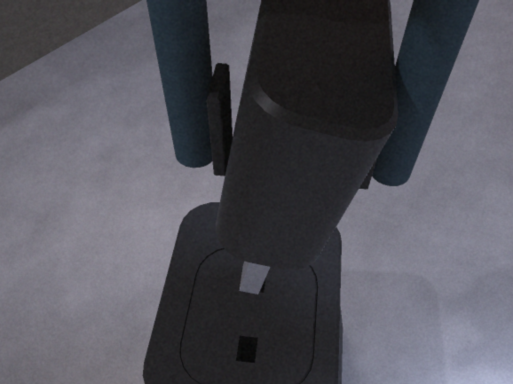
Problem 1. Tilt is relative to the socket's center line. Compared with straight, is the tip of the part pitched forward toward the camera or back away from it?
The tip is pitched back away from the camera.

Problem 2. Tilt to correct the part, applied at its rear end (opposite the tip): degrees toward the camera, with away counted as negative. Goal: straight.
-2.4°

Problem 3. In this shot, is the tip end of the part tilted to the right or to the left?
It's tilted to the left.

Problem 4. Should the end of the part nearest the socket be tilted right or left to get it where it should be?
right

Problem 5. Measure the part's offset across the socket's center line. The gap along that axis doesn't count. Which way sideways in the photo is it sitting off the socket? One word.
right

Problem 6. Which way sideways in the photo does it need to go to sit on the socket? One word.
left
